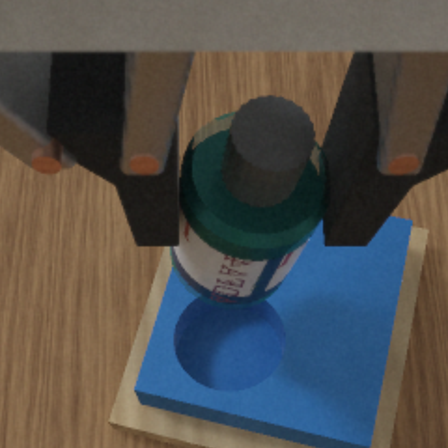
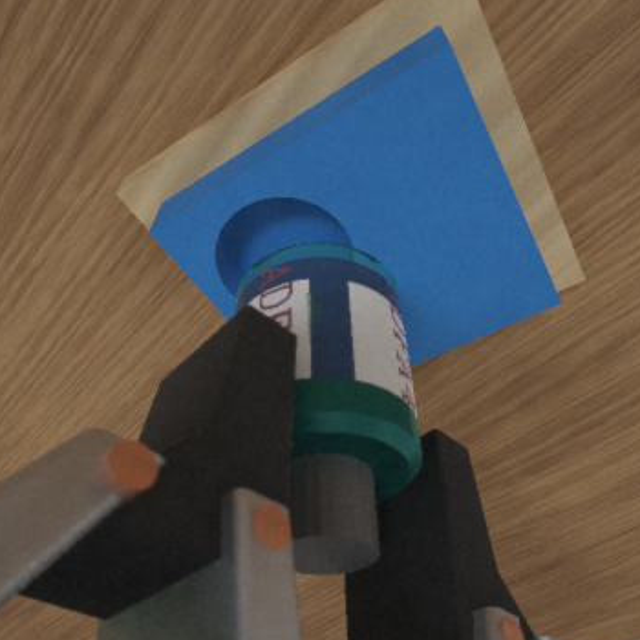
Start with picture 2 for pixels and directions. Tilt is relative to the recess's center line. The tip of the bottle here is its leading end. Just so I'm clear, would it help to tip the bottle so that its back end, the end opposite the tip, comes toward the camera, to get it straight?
Yes
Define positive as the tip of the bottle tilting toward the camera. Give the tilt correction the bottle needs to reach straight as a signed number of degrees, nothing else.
-10
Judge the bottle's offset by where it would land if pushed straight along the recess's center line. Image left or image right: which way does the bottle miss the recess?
Image right
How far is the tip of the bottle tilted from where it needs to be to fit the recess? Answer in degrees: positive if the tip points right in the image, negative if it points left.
-3°
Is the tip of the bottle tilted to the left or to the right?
The tip is tilted to the left.
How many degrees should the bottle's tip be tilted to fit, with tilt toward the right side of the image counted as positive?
3°
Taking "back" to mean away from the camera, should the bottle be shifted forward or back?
back
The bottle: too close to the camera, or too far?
Too close
